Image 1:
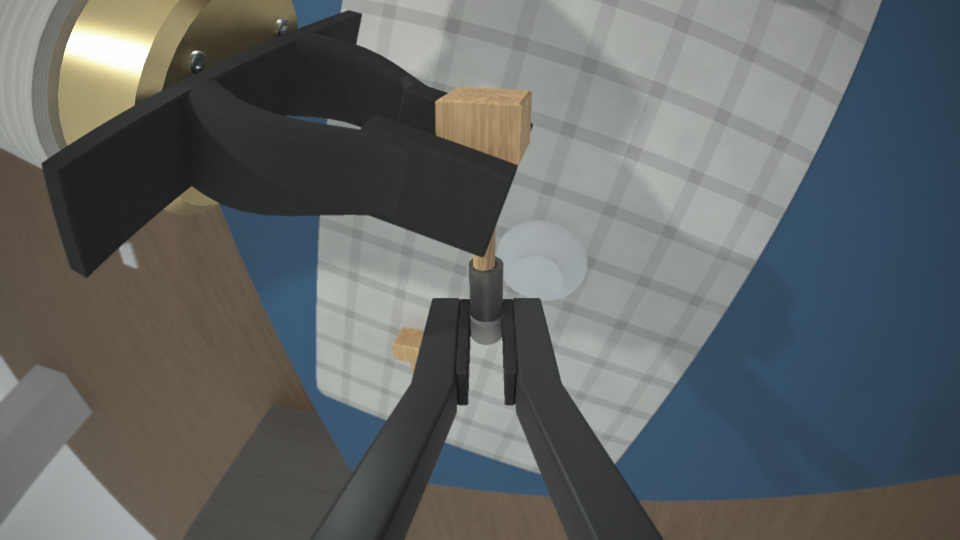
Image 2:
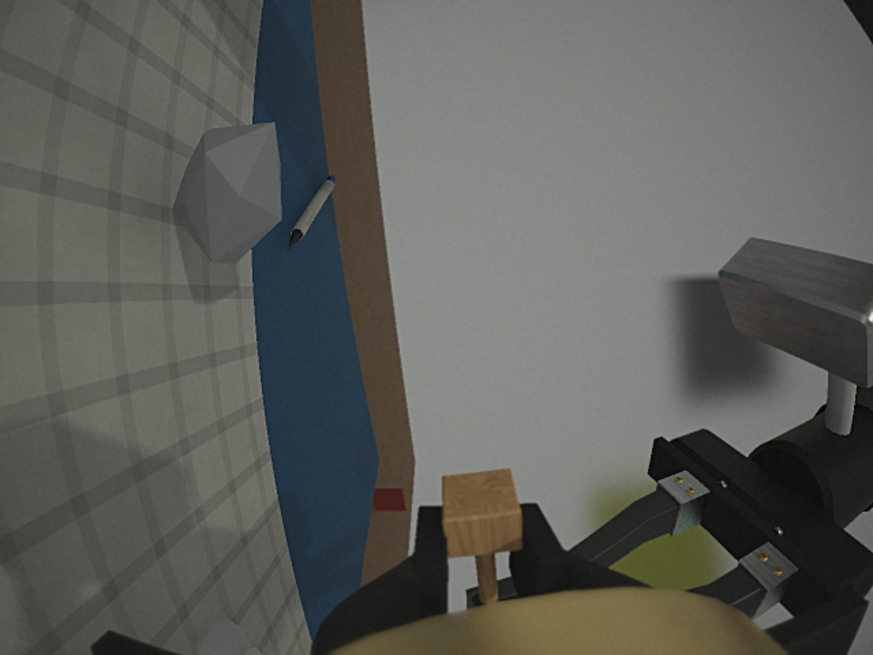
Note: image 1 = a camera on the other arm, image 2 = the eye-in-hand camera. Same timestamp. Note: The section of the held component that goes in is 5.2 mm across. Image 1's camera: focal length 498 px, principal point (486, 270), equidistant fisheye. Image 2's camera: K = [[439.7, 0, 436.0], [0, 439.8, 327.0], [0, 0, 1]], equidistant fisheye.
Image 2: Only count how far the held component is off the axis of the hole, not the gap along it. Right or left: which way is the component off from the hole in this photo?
It's off to the right.
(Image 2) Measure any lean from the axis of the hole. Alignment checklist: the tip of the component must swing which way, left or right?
left
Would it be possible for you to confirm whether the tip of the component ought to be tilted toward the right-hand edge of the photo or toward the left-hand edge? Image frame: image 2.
It ought to be tilted toward the left-hand edge.
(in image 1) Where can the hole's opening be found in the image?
(486, 264)
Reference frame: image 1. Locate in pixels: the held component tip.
(483, 265)
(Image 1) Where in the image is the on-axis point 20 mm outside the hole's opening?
(485, 189)
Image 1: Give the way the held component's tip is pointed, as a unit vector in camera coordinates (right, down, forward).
[-0.02, 0.86, 0.50]
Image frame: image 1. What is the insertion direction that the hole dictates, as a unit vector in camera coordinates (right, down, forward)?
[0.00, 0.83, 0.56]
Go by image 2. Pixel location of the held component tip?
(488, 597)
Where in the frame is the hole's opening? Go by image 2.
(481, 600)
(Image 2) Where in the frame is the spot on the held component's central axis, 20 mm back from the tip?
(484, 552)
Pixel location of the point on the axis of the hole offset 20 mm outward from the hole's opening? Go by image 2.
(481, 555)
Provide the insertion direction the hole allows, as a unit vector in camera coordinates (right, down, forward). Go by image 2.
[0.05, 0.95, 0.30]
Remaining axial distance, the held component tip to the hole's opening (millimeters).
1 mm
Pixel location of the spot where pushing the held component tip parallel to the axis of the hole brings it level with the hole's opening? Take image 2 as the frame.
(488, 600)
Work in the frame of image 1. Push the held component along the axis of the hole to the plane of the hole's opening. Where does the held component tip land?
(483, 269)
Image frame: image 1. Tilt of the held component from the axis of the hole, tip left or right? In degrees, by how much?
Left, 1°
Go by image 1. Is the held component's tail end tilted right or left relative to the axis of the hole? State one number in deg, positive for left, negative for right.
-1
